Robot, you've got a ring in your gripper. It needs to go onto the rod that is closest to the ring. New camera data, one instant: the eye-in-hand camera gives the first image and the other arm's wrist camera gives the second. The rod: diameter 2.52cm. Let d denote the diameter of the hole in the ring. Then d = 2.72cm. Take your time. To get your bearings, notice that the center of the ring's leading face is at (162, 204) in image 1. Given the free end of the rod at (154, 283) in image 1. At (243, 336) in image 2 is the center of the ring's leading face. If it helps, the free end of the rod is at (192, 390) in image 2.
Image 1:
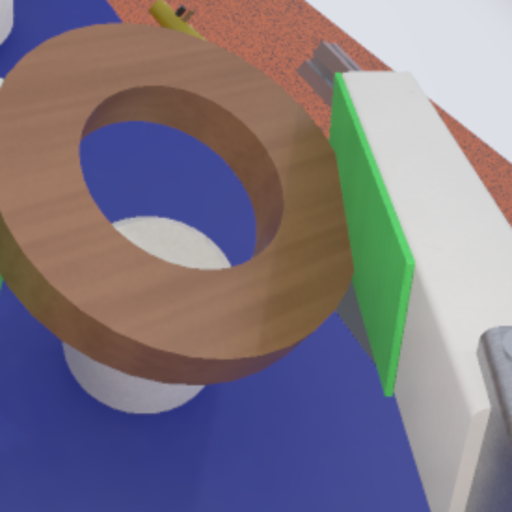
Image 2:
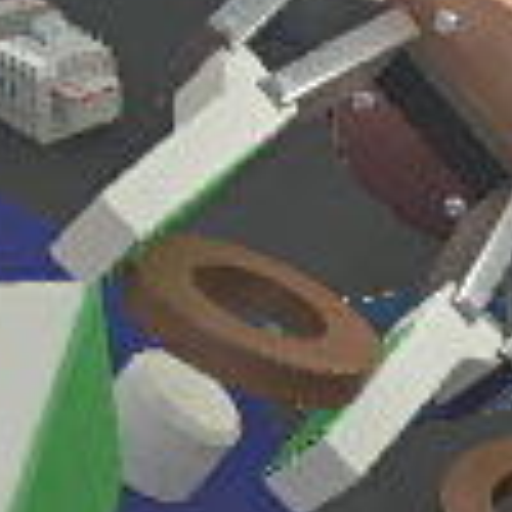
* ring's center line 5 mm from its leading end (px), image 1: (177, 183)
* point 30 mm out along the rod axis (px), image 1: (184, 157)
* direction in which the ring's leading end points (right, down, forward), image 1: [-0.38, 0.57, 0.73]
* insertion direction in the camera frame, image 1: [-0.14, 0.59, 0.79]
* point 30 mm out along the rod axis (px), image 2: (288, 275)
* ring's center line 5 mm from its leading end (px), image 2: (254, 313)
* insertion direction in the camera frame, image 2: [-0.63, 0.69, 0.35]
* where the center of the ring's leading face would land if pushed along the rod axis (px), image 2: (192, 397)
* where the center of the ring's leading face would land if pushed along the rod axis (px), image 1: (148, 267)
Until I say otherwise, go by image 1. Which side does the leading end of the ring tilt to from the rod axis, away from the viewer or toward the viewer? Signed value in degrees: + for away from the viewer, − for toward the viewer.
-4
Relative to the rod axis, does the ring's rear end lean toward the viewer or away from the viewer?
away
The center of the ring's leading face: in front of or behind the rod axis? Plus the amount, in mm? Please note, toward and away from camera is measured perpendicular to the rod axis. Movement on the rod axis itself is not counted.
behind, 2.3 mm
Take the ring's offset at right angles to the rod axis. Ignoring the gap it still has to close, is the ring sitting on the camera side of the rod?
No
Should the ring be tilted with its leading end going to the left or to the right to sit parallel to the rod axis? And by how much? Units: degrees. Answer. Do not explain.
right, 14°
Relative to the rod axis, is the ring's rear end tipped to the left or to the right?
right
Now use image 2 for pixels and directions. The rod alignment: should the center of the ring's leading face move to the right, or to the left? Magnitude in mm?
left, 0.9 mm
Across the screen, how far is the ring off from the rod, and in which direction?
0.9 mm to the right
